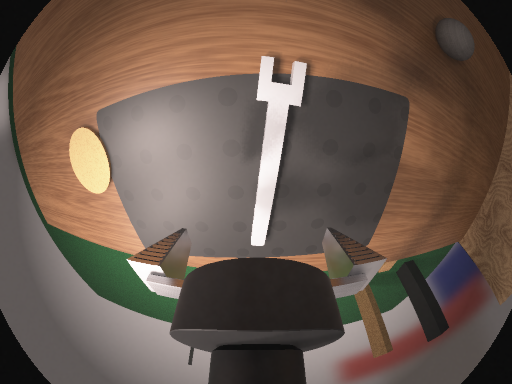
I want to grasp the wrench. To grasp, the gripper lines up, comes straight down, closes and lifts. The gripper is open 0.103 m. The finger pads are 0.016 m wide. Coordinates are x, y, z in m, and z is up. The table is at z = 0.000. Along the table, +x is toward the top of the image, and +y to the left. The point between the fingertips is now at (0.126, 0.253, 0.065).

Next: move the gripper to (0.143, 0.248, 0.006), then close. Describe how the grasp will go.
It's held firmly, and lifts cleanly.

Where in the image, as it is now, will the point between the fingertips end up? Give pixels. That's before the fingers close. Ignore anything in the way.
(261, 179)

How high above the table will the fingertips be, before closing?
0.006 m

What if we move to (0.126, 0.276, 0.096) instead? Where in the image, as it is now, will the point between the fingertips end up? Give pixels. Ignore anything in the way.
(217, 272)

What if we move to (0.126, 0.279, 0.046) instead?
(224, 220)

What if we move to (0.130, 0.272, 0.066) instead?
(229, 234)

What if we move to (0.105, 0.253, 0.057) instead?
(255, 248)

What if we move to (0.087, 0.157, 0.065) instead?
(354, 260)

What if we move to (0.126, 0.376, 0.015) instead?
(145, 199)

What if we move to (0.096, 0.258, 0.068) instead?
(250, 265)
